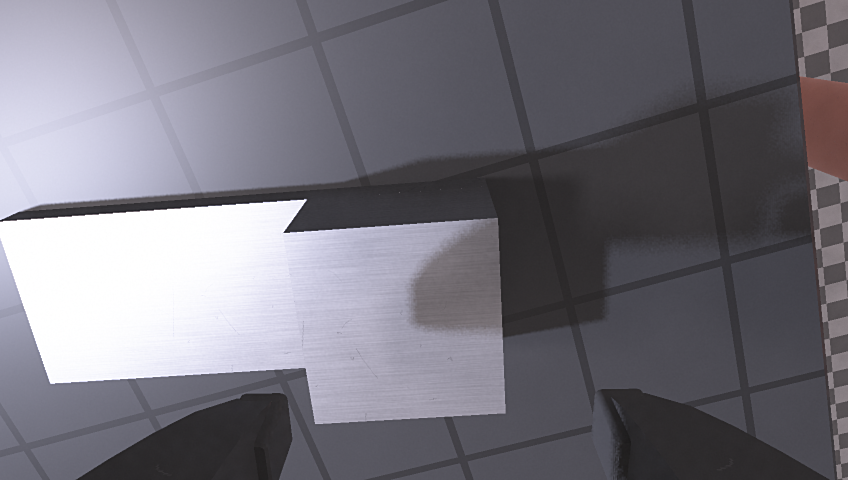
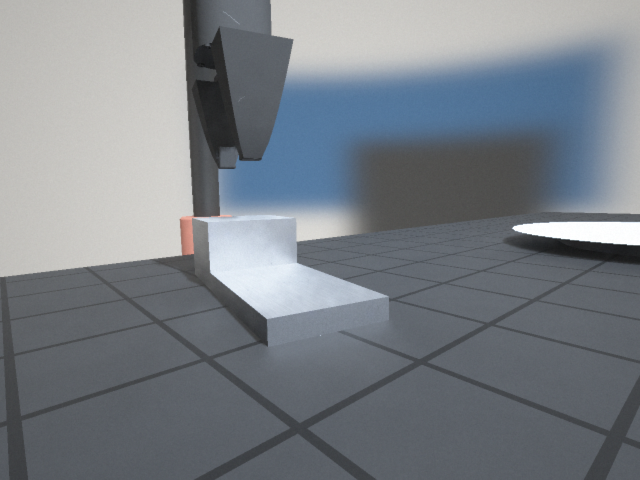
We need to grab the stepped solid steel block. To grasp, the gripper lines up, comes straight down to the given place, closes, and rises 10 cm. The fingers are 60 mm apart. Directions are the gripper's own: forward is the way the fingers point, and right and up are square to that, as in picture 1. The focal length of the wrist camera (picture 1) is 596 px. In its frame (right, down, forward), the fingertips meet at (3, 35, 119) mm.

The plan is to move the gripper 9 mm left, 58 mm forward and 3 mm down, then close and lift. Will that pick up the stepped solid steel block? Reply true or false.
true
